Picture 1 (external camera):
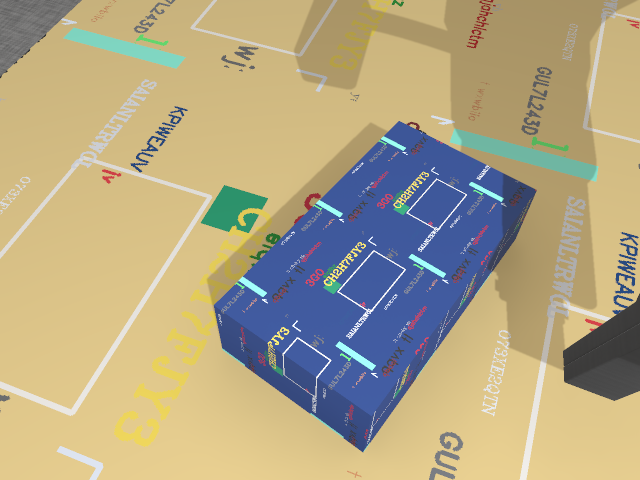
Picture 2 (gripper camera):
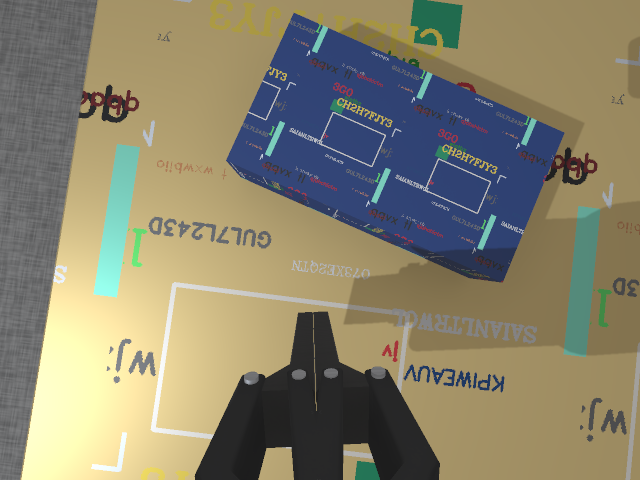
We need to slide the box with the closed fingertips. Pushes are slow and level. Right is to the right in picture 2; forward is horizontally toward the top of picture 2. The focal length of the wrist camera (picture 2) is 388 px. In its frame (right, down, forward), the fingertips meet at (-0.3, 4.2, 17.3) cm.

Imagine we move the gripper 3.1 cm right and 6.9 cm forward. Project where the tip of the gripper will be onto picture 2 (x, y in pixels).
(381, 181)

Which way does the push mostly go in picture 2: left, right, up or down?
up

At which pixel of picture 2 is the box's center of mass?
(389, 156)

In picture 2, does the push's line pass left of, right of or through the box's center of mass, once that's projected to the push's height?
Through it

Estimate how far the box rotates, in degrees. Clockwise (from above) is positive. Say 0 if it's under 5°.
0
